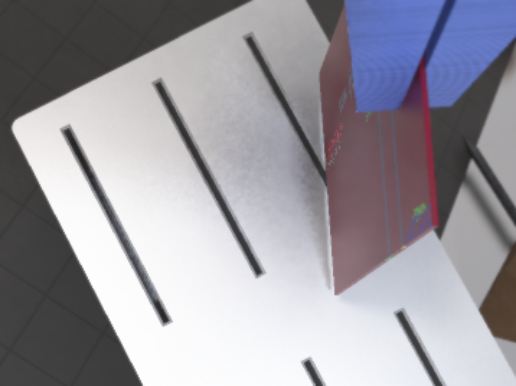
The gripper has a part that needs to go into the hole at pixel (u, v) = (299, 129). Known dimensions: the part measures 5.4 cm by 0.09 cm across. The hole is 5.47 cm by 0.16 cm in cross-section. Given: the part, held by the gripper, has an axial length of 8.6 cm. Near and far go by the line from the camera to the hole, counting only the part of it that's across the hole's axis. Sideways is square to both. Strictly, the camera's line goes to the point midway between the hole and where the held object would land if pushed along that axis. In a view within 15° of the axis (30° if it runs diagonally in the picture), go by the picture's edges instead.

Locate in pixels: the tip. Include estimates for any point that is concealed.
(328, 183)
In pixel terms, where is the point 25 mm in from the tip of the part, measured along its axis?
(346, 154)
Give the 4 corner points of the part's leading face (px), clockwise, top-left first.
(319, 79), (323, 79), (337, 289), (334, 289)
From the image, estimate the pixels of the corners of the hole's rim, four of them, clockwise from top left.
(246, 40), (252, 37), (353, 221), (347, 224)
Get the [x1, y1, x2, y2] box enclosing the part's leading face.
[319, 79, 337, 289]
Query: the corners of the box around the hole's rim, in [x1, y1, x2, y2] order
[246, 37, 353, 224]
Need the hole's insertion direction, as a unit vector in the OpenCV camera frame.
[0.00, 0.10, 1.00]
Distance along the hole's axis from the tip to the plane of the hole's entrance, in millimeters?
7.7 mm
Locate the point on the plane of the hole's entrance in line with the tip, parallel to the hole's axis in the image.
(323, 190)
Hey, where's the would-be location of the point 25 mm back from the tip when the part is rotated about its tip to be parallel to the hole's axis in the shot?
(346, 154)
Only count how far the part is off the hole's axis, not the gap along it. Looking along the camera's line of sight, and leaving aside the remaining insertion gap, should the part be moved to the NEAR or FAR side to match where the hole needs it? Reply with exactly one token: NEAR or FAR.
FAR
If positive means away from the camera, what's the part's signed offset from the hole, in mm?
-11.4 mm
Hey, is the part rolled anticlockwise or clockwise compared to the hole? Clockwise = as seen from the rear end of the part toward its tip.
Clockwise
